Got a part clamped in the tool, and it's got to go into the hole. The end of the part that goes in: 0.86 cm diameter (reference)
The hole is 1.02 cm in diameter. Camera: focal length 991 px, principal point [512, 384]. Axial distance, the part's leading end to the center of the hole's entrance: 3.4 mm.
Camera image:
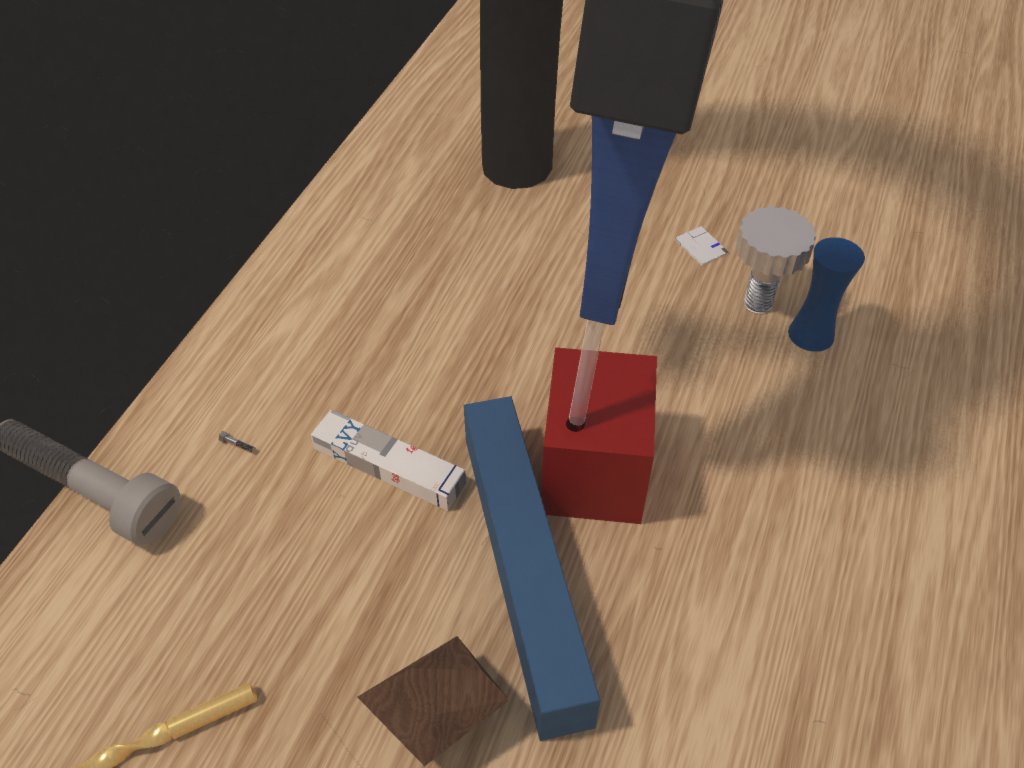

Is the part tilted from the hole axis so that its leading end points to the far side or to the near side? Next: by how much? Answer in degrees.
10 degrees to the near side
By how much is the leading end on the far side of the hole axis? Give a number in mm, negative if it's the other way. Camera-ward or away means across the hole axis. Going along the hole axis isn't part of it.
0
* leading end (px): [576, 420]
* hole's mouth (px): [575, 424]
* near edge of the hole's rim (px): [574, 431]
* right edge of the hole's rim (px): [584, 424]
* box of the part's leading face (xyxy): [569, 415, 583, 425]
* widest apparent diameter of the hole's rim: 19 px
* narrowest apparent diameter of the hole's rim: 15 px
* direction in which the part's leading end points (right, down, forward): [-0.10, 0.75, 0.65]
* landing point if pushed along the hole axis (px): [576, 424]
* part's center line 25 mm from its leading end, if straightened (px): [579, 391]
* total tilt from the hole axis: 11 degrees
